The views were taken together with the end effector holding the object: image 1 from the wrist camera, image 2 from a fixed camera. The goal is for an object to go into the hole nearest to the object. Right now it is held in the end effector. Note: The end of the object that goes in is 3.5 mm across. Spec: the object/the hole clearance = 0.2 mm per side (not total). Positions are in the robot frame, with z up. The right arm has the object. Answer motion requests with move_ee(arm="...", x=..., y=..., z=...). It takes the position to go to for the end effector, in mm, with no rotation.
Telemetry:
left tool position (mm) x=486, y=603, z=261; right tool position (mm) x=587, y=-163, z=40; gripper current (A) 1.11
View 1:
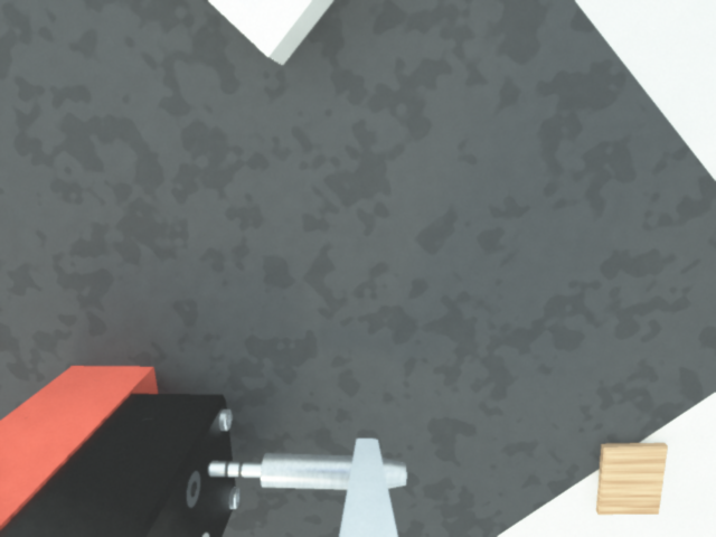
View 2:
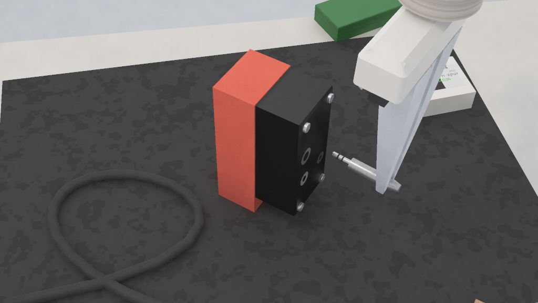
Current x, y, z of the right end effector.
x=587, y=-163, z=40
